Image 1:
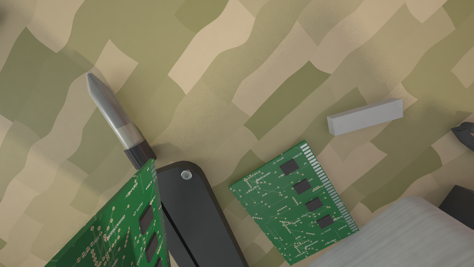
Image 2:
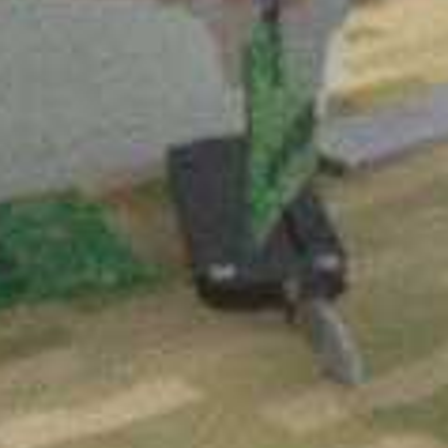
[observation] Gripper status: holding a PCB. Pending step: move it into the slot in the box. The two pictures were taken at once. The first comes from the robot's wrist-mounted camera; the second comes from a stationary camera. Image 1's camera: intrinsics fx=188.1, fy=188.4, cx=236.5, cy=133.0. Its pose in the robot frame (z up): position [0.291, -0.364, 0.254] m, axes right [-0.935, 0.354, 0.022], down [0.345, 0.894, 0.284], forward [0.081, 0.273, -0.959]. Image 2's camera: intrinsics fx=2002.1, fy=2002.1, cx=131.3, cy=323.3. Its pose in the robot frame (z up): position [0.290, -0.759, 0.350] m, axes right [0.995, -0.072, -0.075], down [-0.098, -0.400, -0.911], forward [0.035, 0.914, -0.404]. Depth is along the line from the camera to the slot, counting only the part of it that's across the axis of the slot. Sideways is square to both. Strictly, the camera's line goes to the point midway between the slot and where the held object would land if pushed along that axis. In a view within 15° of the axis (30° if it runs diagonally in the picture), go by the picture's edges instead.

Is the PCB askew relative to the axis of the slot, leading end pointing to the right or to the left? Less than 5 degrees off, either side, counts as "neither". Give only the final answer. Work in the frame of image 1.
neither

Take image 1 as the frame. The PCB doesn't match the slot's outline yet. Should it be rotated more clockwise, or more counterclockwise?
It should be rotated more counterclockwise.

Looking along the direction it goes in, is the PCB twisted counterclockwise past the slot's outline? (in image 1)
No.

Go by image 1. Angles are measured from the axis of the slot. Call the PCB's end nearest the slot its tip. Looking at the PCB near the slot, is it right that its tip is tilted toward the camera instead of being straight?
Yes

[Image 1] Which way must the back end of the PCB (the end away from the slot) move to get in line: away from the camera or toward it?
Toward it

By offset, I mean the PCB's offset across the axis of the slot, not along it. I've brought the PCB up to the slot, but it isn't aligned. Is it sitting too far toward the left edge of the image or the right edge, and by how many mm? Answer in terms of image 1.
The left edge, 17 mm

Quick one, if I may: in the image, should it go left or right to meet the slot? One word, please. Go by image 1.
right

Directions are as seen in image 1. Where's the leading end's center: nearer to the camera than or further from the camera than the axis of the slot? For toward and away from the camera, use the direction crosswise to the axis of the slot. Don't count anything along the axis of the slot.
nearer

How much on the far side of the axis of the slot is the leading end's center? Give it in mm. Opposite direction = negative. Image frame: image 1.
-23
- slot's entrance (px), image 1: (187, 249)
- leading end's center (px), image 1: (162, 223)
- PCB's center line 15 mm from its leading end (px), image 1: (148, 252)
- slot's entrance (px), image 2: (280, 204)
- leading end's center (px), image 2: (284, 206)
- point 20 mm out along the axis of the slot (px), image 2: (277, 129)
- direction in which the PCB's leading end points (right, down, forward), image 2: [0.04, 0.93, 0.38]
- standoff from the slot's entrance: 10 mm
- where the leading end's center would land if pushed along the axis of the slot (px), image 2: (286, 245)
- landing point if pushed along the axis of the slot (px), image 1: (169, 209)
